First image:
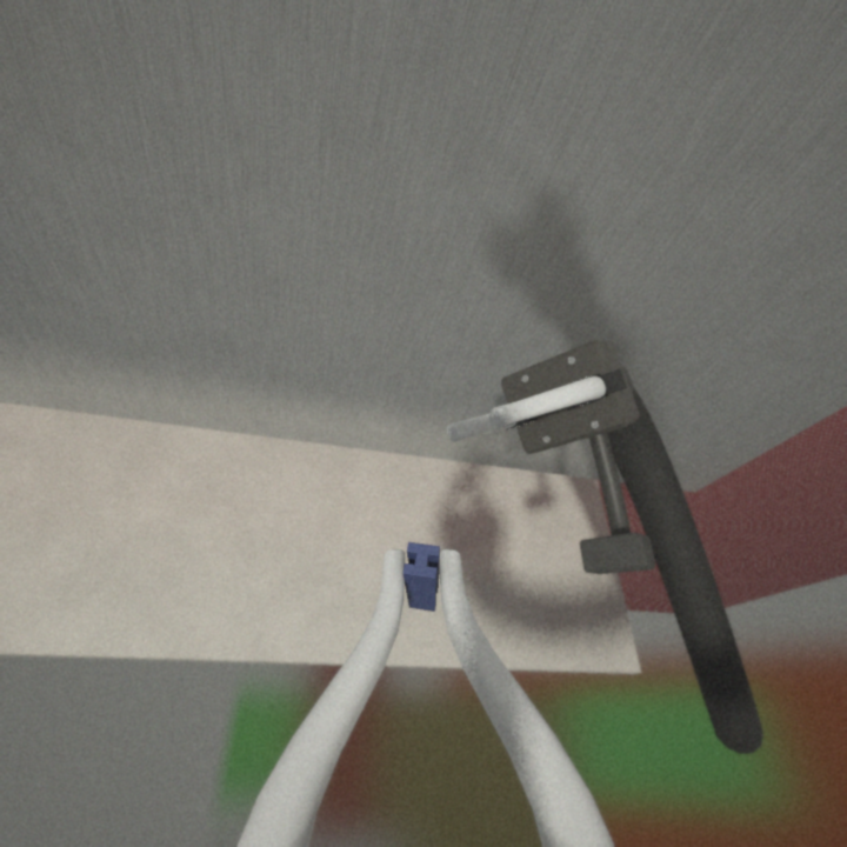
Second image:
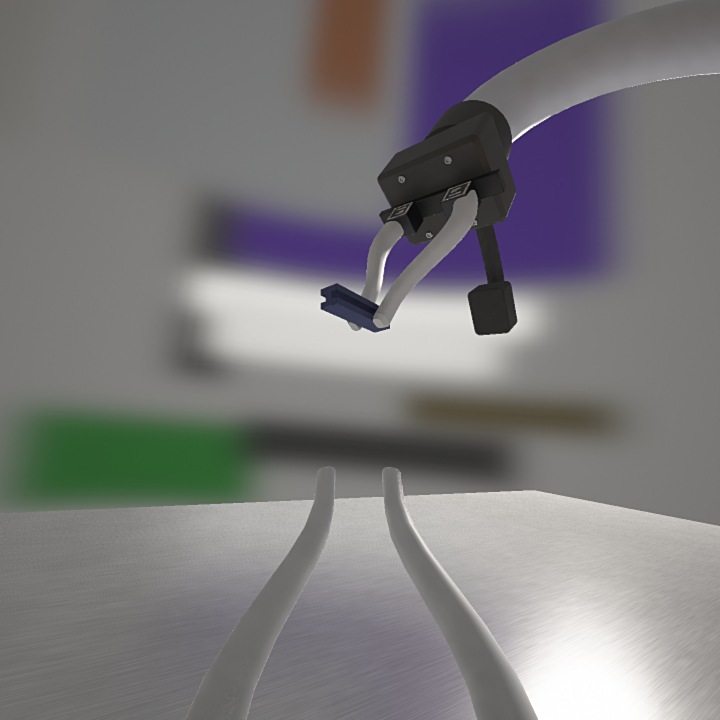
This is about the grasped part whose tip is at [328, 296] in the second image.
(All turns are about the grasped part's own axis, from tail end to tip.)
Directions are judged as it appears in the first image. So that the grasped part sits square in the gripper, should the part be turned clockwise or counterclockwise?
Counterclockwise
